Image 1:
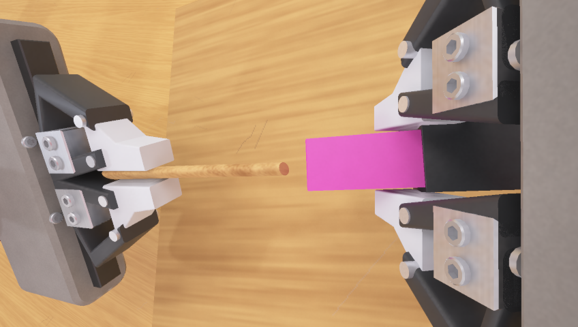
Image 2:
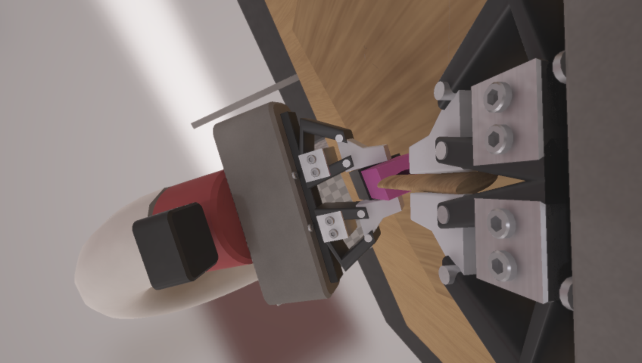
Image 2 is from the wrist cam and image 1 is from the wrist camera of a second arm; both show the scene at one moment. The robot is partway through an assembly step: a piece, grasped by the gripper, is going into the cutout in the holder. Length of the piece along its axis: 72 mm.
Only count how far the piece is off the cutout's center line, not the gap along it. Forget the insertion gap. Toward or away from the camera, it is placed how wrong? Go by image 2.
Too much toward the camera
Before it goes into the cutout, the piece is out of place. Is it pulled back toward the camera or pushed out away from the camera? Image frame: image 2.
Pulled back
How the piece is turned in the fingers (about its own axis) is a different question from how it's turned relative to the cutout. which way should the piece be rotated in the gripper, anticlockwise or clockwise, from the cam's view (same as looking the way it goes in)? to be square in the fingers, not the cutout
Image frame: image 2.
clockwise
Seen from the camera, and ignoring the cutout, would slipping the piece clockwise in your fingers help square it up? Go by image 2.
Yes
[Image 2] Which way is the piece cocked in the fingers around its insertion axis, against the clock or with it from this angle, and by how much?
Against the clock, 21°
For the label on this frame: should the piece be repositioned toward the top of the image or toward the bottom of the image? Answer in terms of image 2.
Top
